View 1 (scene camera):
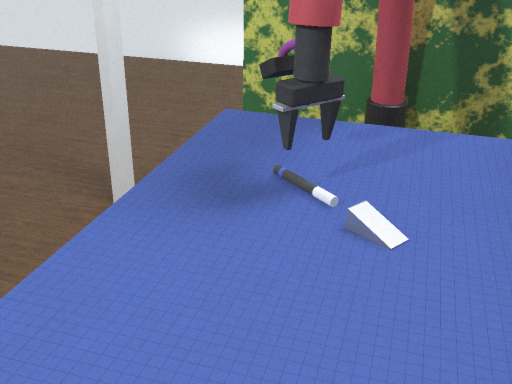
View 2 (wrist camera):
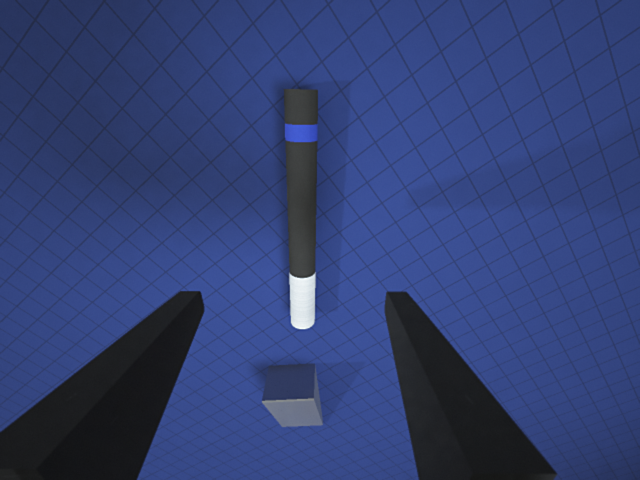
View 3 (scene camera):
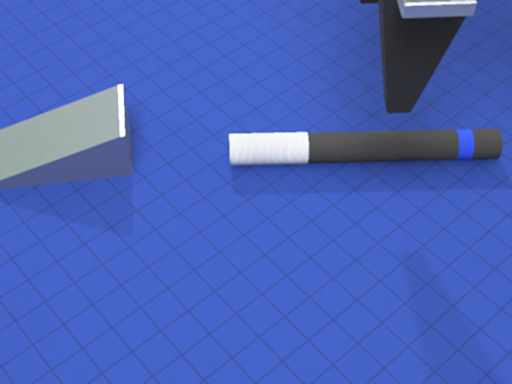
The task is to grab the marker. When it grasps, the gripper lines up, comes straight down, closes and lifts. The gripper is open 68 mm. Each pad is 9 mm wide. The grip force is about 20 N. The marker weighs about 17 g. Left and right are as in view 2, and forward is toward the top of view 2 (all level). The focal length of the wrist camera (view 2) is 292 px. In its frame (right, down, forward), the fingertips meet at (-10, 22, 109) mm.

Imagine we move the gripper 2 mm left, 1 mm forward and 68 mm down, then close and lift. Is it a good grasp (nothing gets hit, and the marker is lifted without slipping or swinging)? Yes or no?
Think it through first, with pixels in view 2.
Open fingertips: (242, 224) and (359, 224)
Their height above the table: 6 mm
Way in: clear.
The fingers overlap it by 10 mm from their tips.
Width at the pads: 15 mm
Once gripped, the pads press on it head-on.
Weight: about 17 g
Center of mass: (302, 227), 1 mm horizontally from the middle of where it's gripped
The pads can hold that.
Answer: Yes
